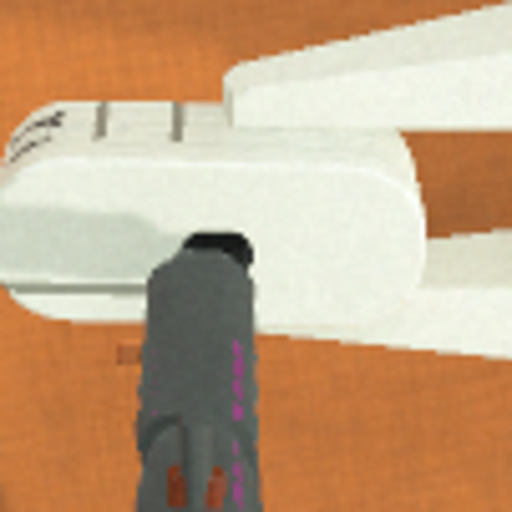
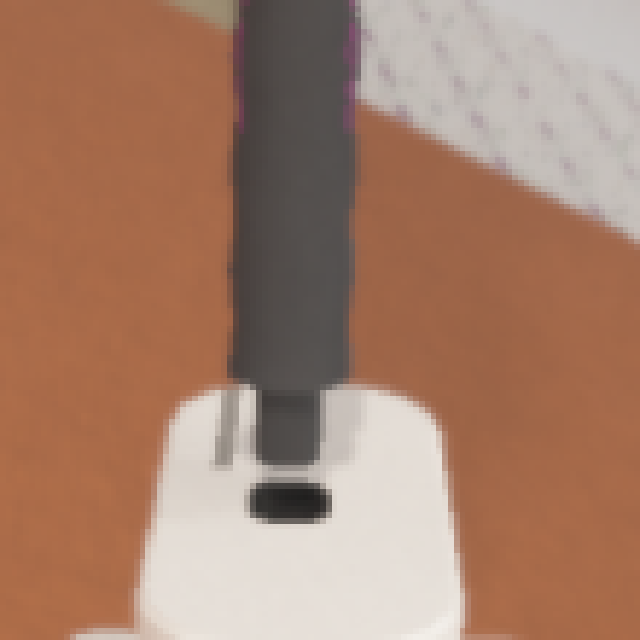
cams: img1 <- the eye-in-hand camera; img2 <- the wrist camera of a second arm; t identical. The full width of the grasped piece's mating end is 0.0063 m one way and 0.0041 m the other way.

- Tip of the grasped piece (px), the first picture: [201, 267]
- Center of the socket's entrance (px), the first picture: [216, 254]
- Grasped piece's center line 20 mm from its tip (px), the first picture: [198, 365]
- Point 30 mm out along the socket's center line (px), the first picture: [215, 404]
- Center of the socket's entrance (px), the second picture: [289, 501]
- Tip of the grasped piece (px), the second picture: [287, 450]
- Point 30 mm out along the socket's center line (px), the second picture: [300, 17]
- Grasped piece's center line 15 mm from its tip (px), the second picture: [293, 216]
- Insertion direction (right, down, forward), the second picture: [-0.02, 0.96, 0.28]
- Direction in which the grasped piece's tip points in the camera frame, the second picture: [-0.02, 0.96, 0.28]
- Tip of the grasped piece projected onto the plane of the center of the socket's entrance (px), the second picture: [286, 492]
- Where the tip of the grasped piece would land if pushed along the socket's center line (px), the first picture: [201, 255]

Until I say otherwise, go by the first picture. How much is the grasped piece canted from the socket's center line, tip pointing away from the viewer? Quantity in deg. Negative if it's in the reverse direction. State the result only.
0

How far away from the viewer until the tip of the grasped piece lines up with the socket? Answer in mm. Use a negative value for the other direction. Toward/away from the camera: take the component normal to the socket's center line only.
0
